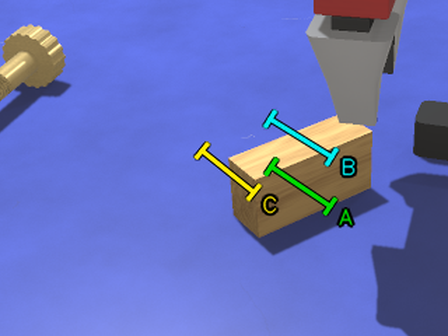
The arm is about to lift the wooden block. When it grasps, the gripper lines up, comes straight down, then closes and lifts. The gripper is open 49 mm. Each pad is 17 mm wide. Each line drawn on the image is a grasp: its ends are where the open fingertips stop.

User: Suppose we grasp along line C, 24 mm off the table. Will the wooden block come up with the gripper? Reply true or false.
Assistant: false
